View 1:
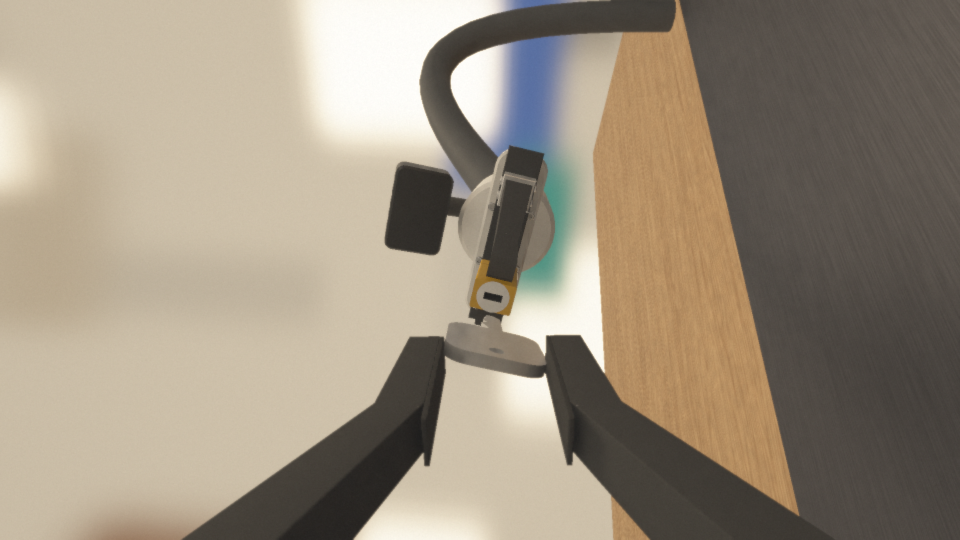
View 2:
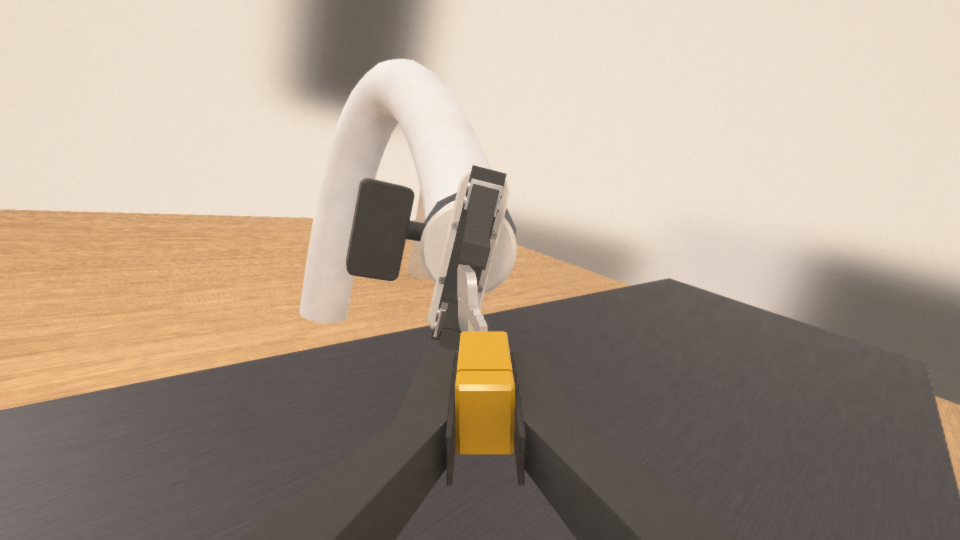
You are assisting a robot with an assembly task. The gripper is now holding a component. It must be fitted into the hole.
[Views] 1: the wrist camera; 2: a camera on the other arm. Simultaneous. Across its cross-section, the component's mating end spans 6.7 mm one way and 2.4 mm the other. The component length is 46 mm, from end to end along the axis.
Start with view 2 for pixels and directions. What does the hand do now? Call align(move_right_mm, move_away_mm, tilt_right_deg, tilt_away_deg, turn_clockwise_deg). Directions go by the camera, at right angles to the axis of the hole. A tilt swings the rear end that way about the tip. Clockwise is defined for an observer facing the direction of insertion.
align(-0.1, 0.1, 11, -4, 0)

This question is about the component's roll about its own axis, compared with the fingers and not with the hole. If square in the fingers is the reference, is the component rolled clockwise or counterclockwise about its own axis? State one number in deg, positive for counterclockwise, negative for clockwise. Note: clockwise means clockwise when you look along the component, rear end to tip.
-14

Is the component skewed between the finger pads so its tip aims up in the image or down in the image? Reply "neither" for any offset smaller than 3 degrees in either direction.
neither
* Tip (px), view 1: [488, 319]
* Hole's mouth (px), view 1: [492, 297]
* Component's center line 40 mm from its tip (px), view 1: [495, 356]
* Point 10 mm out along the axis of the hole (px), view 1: [491, 306]
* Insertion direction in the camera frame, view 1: [0.09, -0.29, 0.95]
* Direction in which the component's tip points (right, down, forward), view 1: [-0.02, -0.13, 0.99]
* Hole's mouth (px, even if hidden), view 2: [483, 360]
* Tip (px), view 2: [483, 329]
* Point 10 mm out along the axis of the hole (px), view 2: [483, 344]
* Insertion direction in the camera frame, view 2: [0.00, 0.26, -0.97]
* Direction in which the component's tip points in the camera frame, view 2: [0.18, 0.19, -0.96]
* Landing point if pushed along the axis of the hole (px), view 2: [484, 360]
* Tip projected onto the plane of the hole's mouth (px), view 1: [492, 297]
